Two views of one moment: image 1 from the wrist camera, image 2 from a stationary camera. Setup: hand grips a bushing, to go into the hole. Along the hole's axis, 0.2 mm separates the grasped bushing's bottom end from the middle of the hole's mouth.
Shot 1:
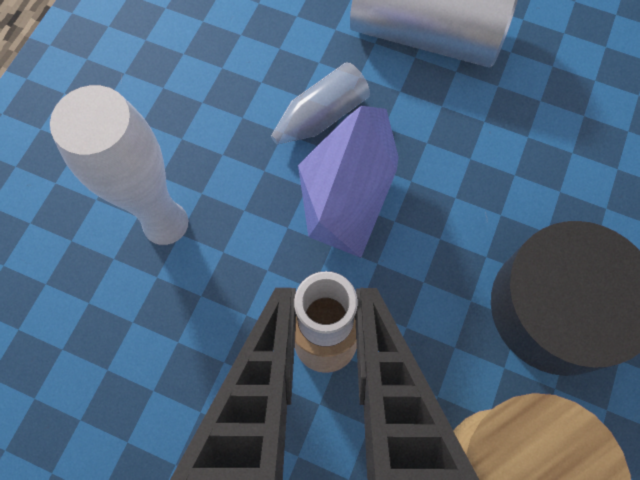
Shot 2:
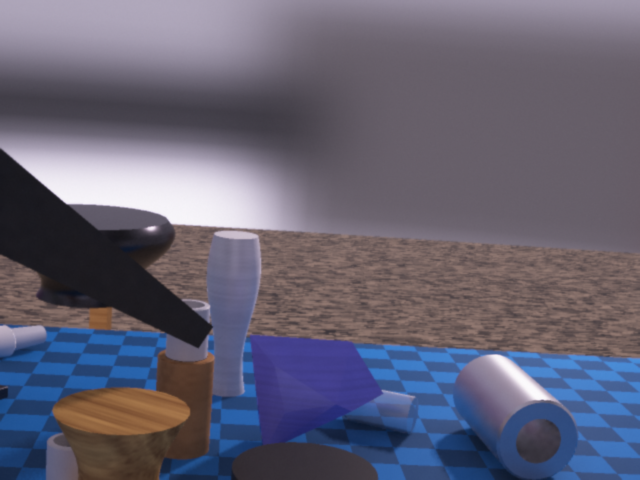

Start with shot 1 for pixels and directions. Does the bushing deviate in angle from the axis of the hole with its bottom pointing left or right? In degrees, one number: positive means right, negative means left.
0
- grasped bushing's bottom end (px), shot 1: [325, 317]
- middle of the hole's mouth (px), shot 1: [325, 318]
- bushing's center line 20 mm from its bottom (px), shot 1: [325, 302]
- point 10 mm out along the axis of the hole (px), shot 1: [325, 311]
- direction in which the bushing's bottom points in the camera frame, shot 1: [0.00, 0.33, 0.94]
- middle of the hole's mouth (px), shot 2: [186, 355]
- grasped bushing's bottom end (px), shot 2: [186, 355]
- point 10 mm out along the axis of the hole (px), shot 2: [187, 331]
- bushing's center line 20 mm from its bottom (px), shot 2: [189, 307]
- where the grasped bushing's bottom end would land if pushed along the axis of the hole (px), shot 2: [186, 355]
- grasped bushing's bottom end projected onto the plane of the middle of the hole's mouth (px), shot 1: [325, 318]
